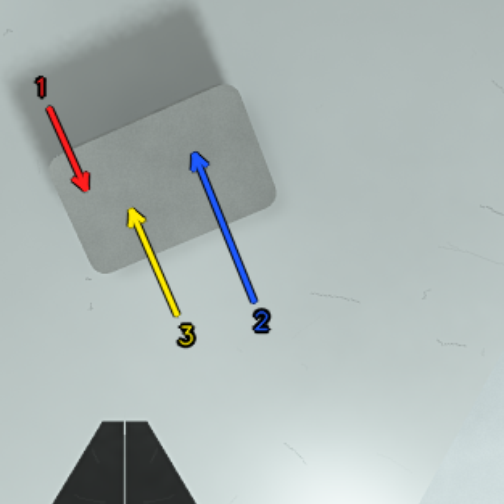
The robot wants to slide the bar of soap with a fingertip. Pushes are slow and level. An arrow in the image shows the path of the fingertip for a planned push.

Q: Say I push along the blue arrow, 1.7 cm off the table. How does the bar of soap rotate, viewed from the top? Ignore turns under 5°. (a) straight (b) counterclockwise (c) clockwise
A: b
